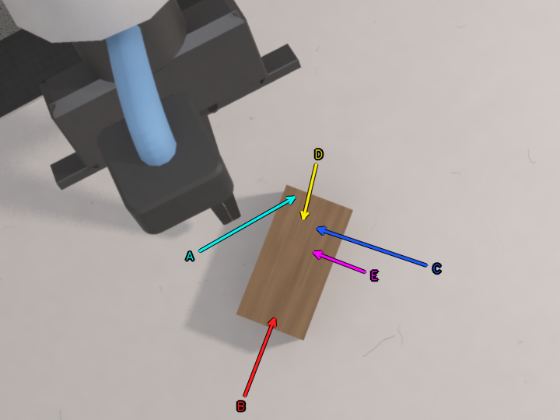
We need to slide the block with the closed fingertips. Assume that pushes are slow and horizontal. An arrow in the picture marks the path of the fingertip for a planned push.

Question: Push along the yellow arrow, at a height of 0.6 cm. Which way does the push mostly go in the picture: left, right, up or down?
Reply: down

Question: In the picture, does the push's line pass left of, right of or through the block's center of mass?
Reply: Through it

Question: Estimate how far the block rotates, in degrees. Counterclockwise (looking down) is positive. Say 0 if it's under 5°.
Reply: 0
